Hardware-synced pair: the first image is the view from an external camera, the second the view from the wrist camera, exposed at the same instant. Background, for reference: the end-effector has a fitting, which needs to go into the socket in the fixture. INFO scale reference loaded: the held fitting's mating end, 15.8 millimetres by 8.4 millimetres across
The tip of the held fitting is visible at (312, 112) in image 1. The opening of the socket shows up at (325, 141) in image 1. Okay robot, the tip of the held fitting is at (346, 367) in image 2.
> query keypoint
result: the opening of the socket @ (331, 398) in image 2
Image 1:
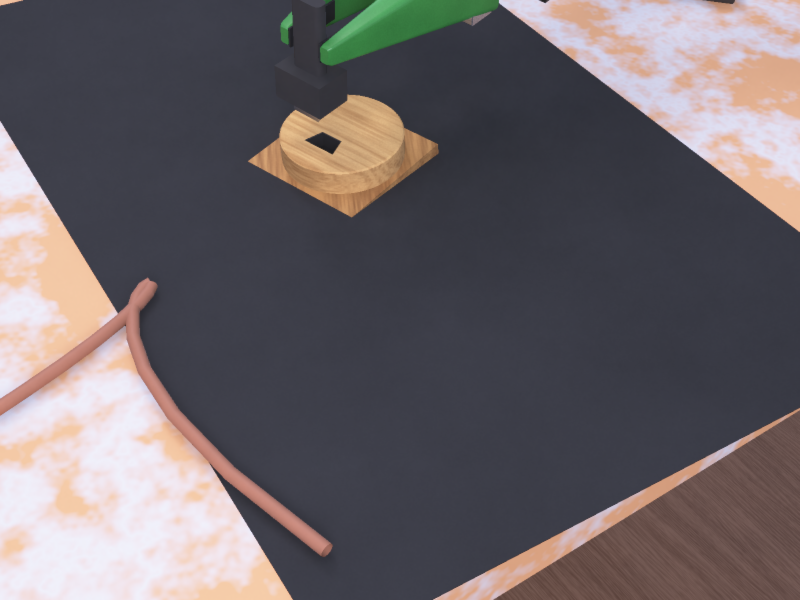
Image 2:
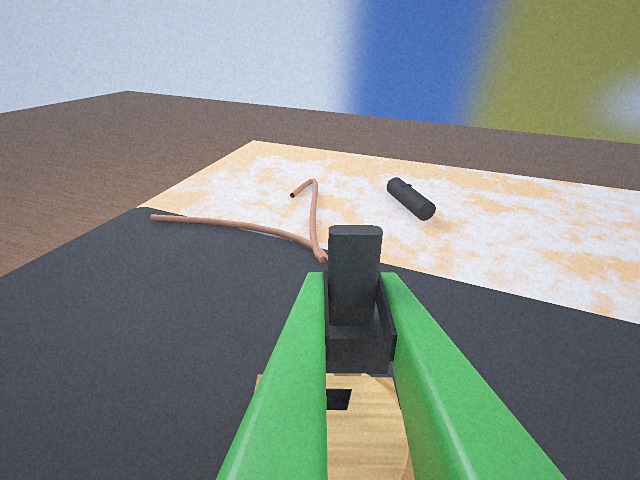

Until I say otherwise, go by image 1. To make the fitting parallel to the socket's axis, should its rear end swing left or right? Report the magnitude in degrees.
3° left
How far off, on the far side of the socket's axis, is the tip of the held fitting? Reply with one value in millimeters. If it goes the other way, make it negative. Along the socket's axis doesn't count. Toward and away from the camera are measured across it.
2.5
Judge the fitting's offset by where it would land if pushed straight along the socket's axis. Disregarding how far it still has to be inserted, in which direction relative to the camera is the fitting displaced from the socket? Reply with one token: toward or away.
away
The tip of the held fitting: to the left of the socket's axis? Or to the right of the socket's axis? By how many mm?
4.9 mm left
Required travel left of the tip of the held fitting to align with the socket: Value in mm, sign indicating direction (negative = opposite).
-4.9
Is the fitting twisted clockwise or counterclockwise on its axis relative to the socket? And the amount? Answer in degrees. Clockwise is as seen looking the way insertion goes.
0°
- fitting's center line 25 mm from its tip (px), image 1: (310, 68)
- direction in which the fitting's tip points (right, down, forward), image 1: [-0.03, 0.68, 0.73]
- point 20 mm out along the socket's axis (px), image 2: (334, 364)
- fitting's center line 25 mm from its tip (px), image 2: (349, 320)
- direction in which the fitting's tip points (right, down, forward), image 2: [0.00, 0.88, 0.48]
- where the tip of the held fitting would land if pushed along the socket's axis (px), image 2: (343, 395)
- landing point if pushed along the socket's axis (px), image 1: (314, 139)
